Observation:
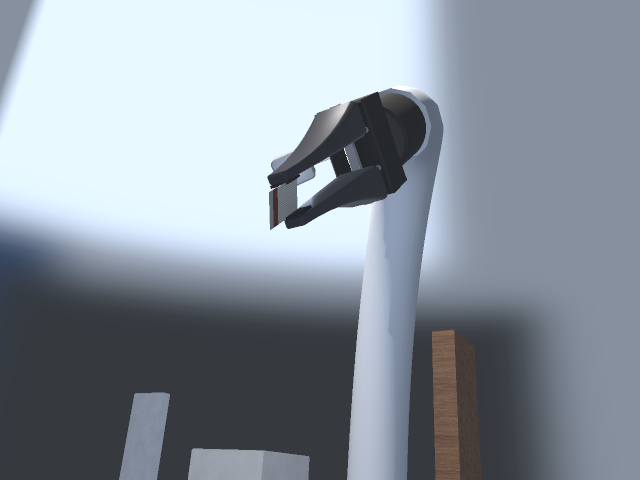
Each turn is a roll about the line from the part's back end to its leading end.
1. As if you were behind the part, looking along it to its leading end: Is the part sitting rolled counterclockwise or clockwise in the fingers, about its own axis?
Counterclockwise
